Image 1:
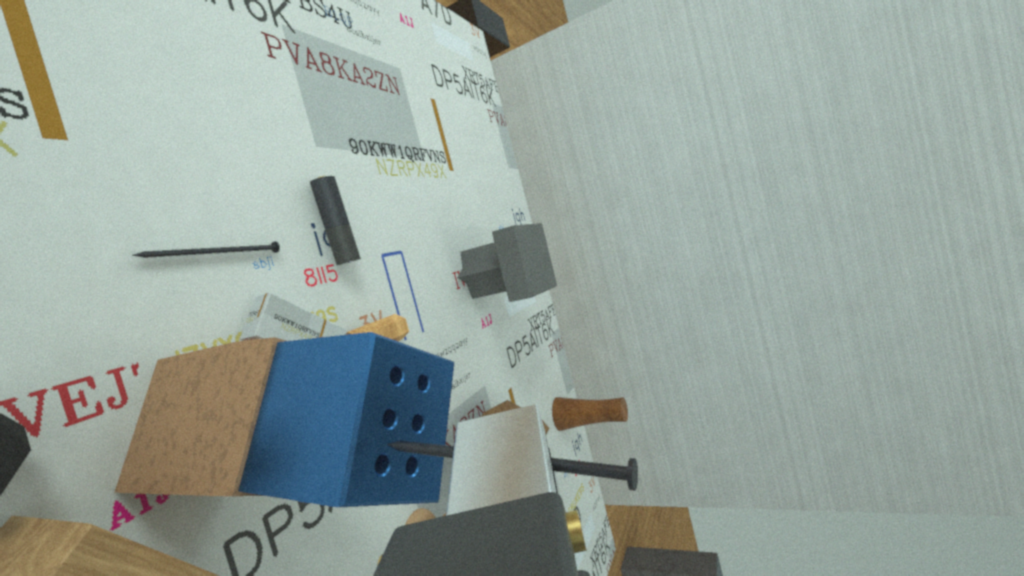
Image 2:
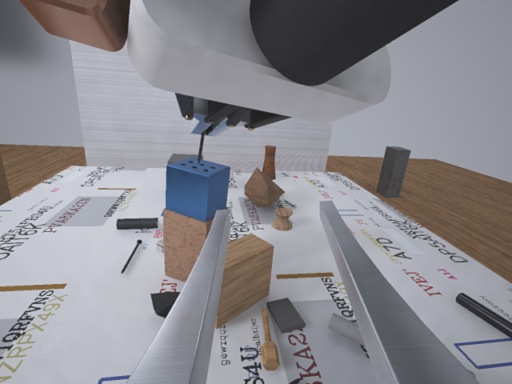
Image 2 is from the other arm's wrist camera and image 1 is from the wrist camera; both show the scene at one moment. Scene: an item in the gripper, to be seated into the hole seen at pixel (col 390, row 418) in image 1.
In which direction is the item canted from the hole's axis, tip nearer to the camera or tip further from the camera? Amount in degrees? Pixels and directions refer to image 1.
5° nearer

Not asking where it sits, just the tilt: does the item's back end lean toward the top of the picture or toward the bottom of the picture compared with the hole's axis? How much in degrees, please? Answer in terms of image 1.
3° down

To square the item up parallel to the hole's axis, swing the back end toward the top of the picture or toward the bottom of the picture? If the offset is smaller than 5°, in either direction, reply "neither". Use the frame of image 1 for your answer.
neither

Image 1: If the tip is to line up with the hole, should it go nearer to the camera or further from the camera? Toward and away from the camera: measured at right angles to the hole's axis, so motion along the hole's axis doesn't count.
further

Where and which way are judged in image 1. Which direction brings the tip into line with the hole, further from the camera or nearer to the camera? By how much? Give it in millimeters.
6 mm further

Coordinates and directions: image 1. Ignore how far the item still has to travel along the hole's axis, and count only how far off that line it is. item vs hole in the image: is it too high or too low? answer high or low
low

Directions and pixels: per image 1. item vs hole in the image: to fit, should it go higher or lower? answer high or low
high

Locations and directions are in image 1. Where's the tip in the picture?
(387, 444)

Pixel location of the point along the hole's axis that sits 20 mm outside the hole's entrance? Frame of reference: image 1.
(448, 419)

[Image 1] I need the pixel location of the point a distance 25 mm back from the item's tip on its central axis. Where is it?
(471, 454)

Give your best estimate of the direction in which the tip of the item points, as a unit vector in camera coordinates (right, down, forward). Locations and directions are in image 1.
[-0.90, 0.06, 0.44]

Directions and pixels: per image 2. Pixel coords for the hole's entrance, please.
(194, 167)

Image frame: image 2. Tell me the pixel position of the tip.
(198, 164)

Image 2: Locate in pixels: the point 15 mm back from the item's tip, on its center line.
(201, 146)

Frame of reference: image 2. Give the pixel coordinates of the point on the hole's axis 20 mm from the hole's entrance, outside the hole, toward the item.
(196, 145)

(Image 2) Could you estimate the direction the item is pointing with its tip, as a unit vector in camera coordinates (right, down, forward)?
[-0.20, 0.93, 0.29]

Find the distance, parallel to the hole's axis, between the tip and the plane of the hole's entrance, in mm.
6 mm

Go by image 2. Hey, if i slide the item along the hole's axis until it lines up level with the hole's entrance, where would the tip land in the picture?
(198, 170)

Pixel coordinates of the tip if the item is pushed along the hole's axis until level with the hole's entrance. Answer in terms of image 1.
(371, 443)
